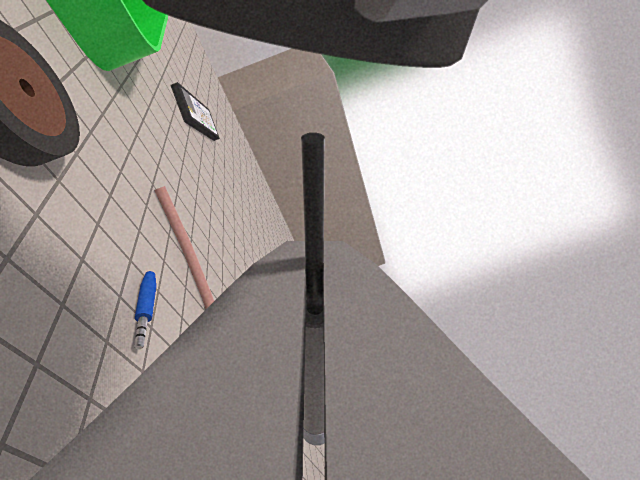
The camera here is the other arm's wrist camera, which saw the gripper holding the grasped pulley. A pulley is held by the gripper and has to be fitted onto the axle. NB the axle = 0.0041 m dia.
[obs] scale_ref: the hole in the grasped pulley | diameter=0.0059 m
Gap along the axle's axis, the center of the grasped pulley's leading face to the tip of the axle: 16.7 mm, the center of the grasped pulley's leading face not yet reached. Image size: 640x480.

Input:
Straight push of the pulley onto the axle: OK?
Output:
Not yet. Swing the pulley's tail end 10.5° to the left and 7.5° nearer to the camera, pivoting on its leading end. Shift the pulley 0.8 mm to the right and 1.8 mm nearer to the camera. Then guide it straight on.
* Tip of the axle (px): (312, 137)
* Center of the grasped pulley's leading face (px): (306, 27)
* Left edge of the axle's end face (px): (301, 137)
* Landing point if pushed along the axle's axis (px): (308, 133)
